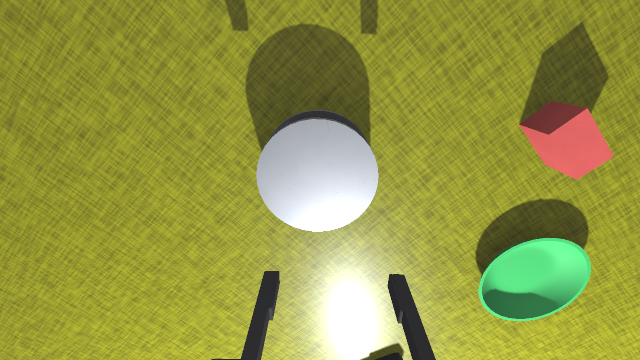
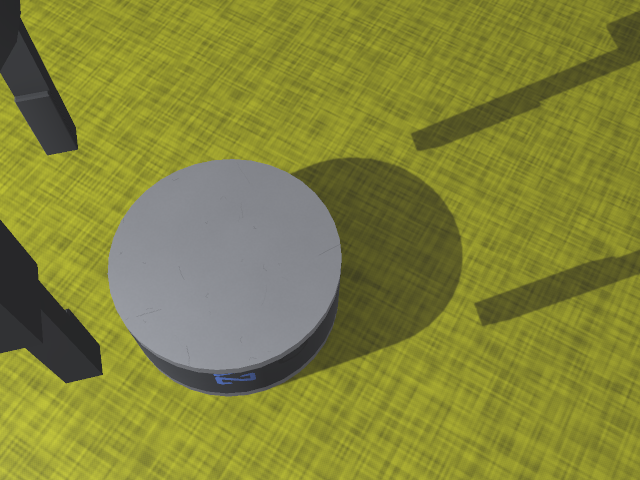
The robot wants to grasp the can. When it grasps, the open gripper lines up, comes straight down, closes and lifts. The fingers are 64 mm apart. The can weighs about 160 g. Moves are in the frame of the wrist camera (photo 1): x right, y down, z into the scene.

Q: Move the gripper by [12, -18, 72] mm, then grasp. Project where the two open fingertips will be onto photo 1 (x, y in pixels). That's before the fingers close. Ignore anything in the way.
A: [306, 226] and [382, 228]

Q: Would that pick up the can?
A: No.

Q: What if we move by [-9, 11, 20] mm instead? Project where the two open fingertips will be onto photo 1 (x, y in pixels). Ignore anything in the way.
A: [270, 283] and [367, 285]

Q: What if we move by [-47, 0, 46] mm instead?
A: [226, 256] and [311, 258]
